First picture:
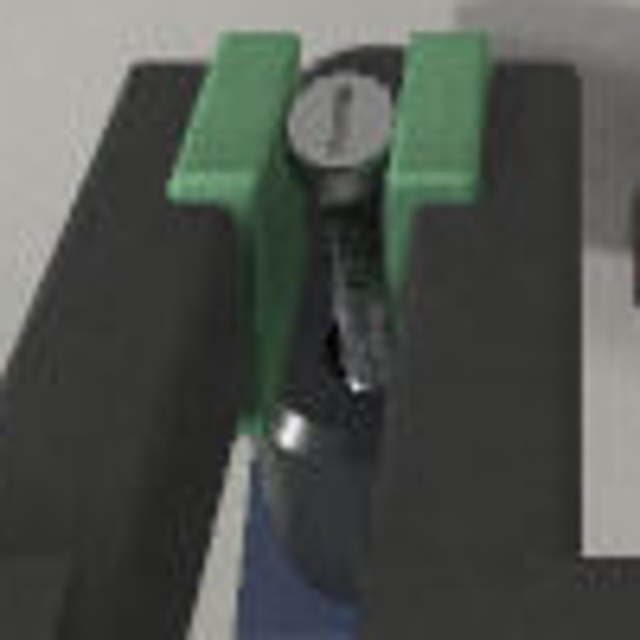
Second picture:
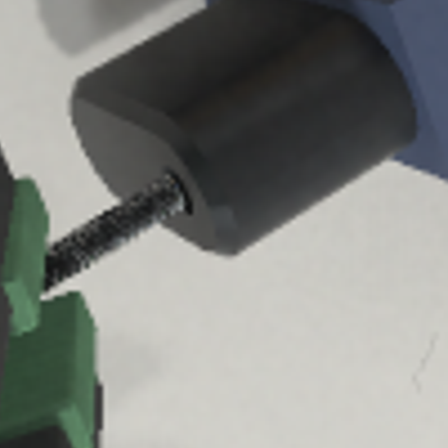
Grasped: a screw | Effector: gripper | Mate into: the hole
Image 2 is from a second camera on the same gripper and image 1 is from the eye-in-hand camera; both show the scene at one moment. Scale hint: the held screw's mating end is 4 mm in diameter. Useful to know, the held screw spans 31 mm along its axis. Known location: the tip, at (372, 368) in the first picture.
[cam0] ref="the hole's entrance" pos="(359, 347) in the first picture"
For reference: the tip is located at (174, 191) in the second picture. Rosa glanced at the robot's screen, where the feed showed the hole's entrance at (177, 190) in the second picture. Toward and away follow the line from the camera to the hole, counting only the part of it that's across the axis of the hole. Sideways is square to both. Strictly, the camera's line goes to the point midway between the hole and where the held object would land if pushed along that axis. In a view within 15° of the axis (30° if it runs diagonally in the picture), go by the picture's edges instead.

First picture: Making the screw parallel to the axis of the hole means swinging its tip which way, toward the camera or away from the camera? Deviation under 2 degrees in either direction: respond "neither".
neither

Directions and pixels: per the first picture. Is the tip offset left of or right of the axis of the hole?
right

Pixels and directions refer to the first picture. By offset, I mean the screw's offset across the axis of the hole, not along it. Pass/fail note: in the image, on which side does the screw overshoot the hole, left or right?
Right
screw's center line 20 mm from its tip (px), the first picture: (353, 216)
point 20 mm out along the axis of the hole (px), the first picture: (341, 196)
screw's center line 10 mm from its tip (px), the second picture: (91, 242)
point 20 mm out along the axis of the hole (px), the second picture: (8, 292)
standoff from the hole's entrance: 1 mm
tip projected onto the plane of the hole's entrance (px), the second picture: (183, 185)
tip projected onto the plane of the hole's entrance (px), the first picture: (373, 375)

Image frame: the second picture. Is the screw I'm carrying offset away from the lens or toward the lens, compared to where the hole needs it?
It's offset toward the lens.

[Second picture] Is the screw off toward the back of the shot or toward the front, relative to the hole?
Toward the front
